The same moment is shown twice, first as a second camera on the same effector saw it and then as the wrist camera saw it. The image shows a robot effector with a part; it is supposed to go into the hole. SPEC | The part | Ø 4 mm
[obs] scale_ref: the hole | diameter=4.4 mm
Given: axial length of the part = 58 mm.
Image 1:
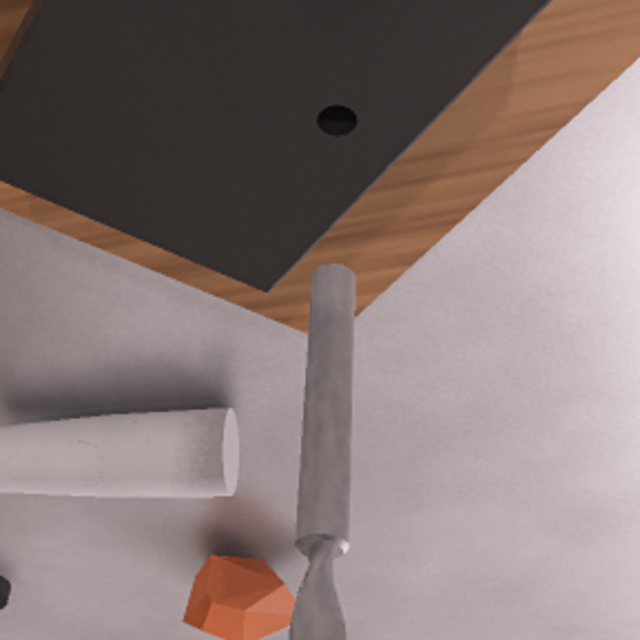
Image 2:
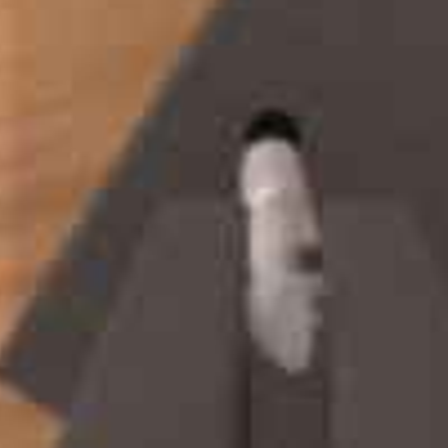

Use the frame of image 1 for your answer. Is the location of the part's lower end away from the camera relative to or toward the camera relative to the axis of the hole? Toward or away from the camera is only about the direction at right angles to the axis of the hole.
Away

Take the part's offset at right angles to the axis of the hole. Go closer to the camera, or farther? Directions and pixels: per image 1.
Closer.

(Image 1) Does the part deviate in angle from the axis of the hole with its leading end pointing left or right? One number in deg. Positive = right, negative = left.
1

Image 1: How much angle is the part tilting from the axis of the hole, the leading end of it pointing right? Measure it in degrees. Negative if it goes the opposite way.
1

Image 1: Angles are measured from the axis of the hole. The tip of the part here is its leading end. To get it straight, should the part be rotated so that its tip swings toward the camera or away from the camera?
Away from the camera

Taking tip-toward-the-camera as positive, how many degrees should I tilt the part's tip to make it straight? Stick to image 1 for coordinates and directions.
-2 degrees
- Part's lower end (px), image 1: (333, 274)
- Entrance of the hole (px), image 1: (337, 120)
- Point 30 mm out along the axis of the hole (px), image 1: (331, 350)
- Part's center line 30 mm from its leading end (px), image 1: (319, 608)
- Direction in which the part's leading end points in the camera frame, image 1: [0.04, -0.70, 0.71]
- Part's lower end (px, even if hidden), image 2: (272, 169)
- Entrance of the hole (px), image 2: (273, 137)
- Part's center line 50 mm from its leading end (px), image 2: (287, 295)
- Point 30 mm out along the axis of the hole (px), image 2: (272, 202)
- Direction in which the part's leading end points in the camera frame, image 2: [-0.02, 0.09, 1.00]
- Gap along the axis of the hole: 21 mm
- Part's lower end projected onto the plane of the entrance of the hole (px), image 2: (272, 128)
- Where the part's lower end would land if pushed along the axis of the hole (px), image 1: (337, 125)

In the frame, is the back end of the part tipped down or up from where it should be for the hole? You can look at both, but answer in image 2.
up

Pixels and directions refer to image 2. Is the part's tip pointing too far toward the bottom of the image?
Yes
